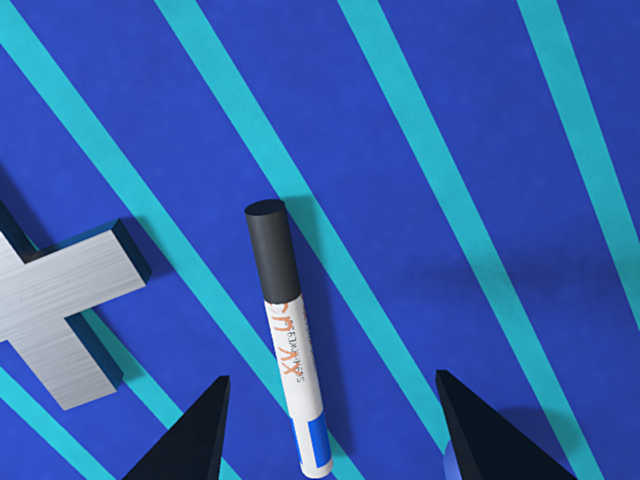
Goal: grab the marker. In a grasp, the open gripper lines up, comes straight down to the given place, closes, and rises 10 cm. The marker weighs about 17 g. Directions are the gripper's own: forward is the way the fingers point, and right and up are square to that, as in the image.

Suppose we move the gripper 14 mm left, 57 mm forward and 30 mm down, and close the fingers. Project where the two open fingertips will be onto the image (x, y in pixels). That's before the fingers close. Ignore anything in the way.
(217, 349) and (371, 345)

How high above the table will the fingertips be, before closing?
8 mm

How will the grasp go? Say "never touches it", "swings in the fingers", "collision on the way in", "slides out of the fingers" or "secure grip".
secure grip
